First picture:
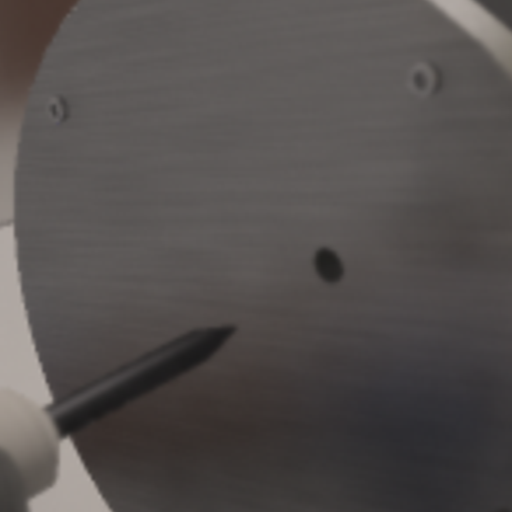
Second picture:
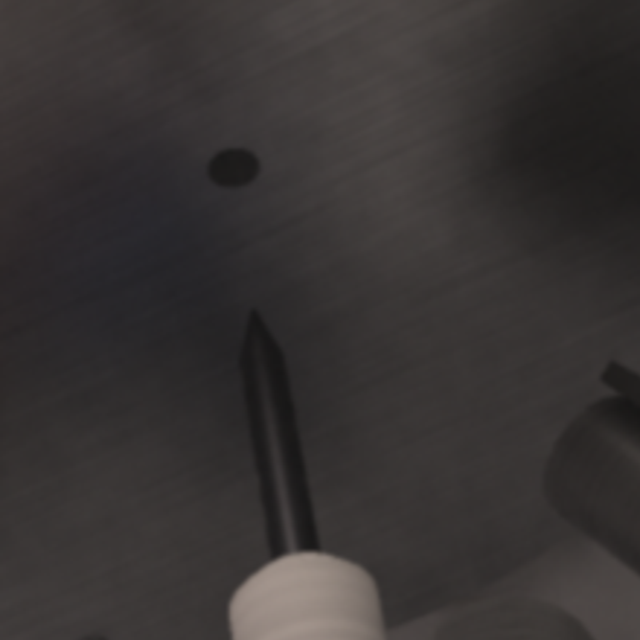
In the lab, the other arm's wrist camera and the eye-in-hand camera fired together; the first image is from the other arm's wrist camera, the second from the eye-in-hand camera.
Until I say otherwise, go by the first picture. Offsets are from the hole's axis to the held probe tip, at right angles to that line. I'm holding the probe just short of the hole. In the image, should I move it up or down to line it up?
up
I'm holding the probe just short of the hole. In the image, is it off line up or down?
down
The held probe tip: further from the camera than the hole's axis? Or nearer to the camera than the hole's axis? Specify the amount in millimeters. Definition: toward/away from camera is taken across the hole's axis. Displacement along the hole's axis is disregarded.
further, 2 mm
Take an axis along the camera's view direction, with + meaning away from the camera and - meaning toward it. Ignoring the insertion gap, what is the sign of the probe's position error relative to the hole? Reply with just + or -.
+
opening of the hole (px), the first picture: [328, 265]
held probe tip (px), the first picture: [235, 327]
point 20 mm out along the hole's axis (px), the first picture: [214, 322]
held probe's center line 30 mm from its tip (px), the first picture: [33, 434]
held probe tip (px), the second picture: [253, 311]
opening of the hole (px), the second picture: [233, 168]
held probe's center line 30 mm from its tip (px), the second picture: [301, 589]
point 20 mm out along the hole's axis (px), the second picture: [261, 323]
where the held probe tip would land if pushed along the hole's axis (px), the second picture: [232, 190]
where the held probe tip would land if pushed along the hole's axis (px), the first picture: [323, 282]
